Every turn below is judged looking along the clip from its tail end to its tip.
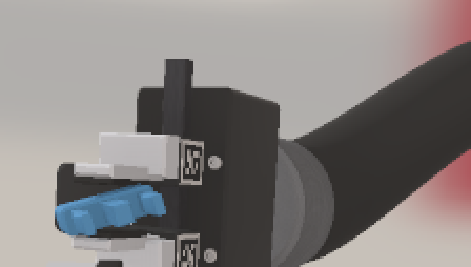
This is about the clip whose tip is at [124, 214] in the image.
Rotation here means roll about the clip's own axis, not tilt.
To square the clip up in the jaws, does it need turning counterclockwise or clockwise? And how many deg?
Counterclockwise, 18 degrees
